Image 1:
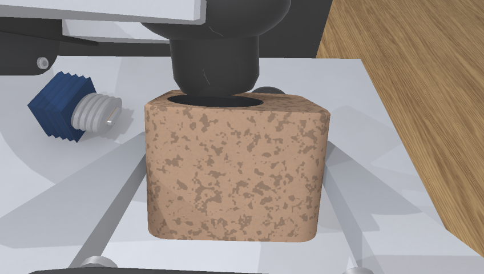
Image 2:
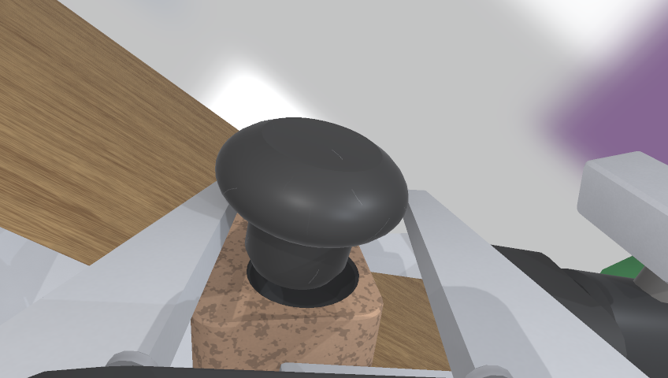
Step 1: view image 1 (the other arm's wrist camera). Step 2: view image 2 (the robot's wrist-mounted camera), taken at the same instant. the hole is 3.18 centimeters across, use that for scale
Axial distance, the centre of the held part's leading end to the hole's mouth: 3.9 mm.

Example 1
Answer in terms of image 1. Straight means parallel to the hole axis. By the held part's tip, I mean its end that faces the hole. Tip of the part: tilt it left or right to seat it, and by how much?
Left by 5°

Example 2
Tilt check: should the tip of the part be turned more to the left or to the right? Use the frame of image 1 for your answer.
left

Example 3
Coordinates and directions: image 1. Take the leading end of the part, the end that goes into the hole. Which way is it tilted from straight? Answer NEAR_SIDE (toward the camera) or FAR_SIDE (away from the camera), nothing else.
FAR_SIDE

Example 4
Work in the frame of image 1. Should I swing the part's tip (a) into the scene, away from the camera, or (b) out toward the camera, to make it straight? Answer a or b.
b

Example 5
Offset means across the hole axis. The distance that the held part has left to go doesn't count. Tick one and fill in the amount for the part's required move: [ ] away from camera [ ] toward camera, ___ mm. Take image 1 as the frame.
Toward camera, 3.0 mm

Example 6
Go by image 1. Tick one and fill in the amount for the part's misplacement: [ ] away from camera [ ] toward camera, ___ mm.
Away from camera, 3.0 mm
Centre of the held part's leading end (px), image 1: (217, 88)
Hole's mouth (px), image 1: (216, 99)
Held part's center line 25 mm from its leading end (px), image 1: (212, 13)
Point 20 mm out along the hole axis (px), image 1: (217, 40)
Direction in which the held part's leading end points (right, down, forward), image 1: [0.04, 0.93, 0.36]
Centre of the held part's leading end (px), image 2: (294, 259)
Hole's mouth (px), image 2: (303, 270)
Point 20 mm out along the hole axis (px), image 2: (308, 211)
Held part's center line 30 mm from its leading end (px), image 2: (316, 170)
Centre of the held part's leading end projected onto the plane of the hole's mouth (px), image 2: (293, 269)
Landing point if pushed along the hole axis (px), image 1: (217, 98)

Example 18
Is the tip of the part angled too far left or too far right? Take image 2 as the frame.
Too far left
